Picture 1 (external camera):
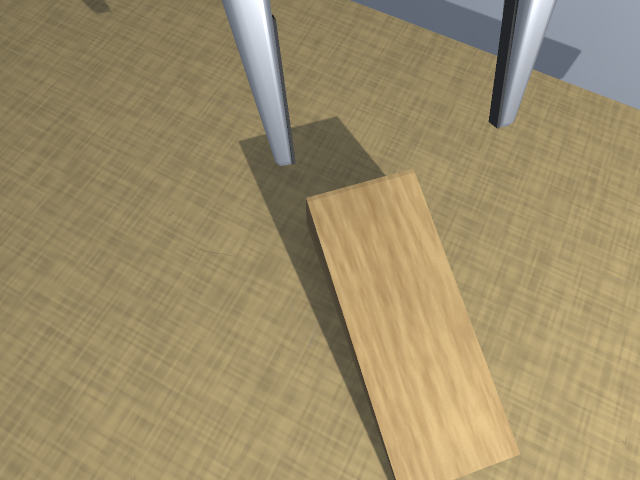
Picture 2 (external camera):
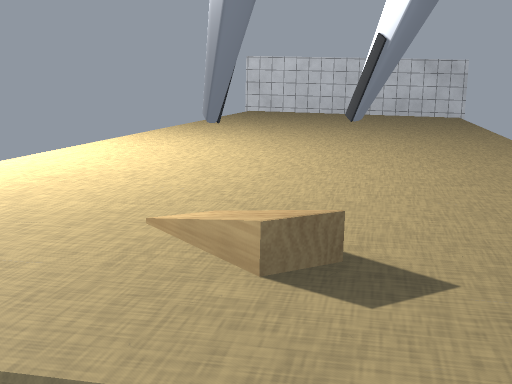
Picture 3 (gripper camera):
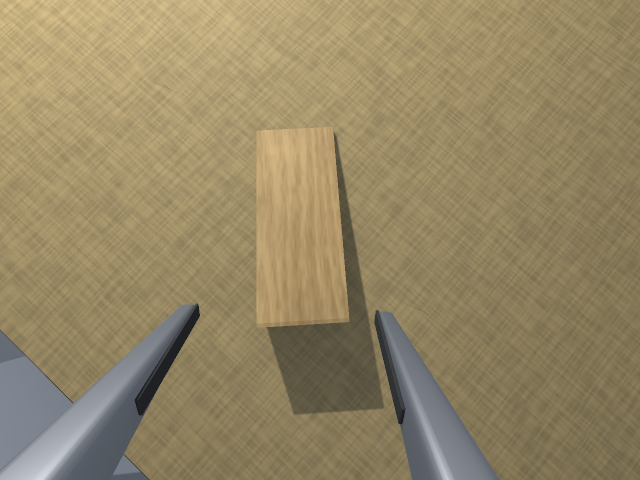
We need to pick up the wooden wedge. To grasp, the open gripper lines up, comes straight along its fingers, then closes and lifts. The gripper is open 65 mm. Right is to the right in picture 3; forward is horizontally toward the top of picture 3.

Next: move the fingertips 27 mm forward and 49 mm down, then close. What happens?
It's held firmly, and lifts cleanly.

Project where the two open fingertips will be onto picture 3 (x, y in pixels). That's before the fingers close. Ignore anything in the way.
(235, 249) and (357, 254)

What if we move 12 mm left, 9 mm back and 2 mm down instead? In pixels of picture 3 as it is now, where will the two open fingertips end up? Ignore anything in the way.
(169, 334) and (343, 340)

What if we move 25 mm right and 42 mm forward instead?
(269, 199) and (436, 205)

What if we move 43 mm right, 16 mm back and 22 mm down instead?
(316, 341) and (464, 347)
